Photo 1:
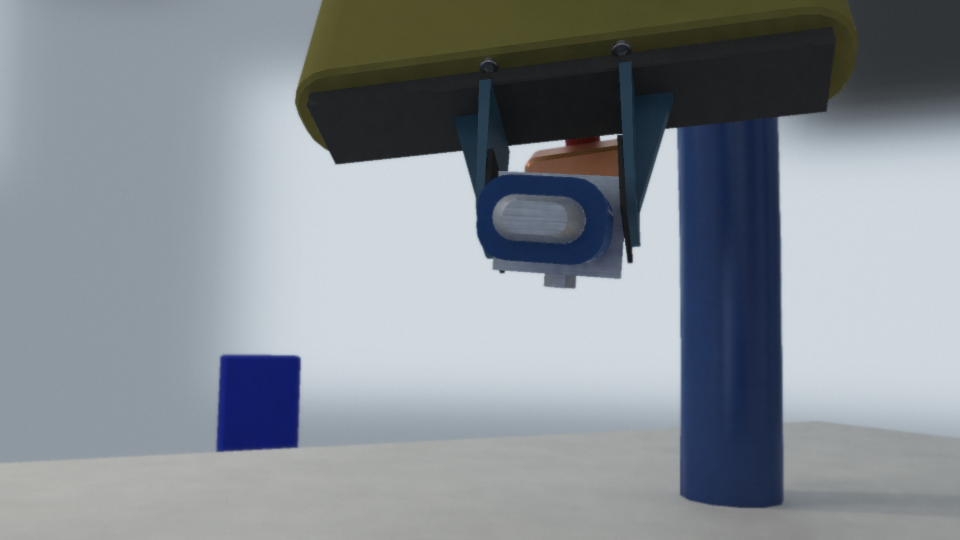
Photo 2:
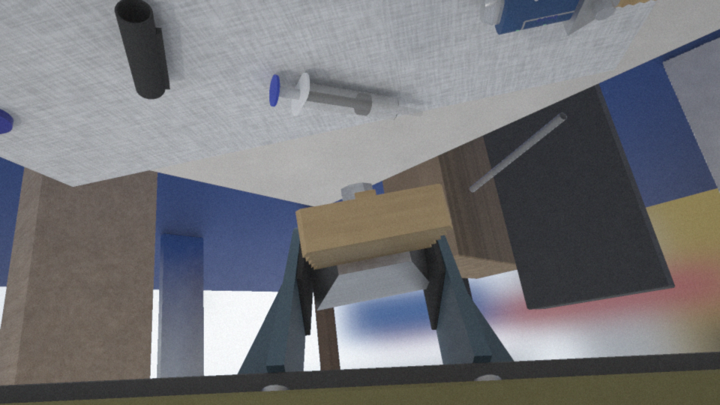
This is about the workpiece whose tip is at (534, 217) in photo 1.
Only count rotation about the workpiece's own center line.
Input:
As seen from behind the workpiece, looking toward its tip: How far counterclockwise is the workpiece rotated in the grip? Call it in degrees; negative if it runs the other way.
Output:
+8.5

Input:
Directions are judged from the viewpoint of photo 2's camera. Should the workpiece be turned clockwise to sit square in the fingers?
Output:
Yes

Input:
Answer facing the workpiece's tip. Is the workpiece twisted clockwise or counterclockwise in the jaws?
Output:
Clockwise

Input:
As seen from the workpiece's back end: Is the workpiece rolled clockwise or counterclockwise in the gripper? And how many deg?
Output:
Counterclockwise, 8.5°
